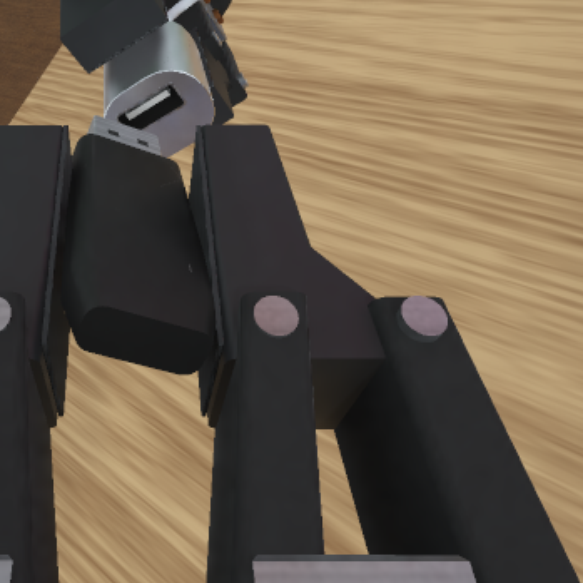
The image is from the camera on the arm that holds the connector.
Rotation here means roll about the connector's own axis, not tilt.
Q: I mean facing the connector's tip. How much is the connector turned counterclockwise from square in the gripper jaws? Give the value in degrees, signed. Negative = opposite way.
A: 21

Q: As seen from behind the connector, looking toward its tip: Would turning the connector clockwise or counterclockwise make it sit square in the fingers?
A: Counterclockwise

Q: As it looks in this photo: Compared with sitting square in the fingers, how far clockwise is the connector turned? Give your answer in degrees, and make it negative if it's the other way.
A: 21
